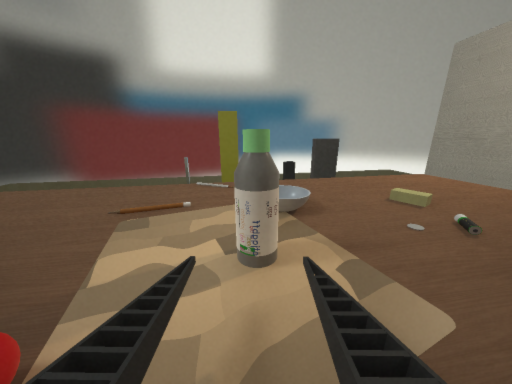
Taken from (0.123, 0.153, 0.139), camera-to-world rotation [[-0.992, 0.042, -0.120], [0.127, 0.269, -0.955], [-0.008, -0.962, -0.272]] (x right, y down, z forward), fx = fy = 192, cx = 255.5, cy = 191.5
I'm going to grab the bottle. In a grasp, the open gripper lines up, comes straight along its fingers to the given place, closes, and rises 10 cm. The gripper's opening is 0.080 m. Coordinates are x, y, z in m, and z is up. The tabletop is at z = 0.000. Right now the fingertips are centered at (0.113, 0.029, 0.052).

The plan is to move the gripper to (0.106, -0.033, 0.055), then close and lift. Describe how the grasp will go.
It slips out as the fingers close.

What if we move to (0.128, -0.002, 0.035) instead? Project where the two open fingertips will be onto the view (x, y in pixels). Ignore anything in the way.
(186, 255) and (273, 256)

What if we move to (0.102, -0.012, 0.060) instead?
(213, 224) and (298, 224)

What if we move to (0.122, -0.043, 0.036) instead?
(200, 233) and (271, 233)
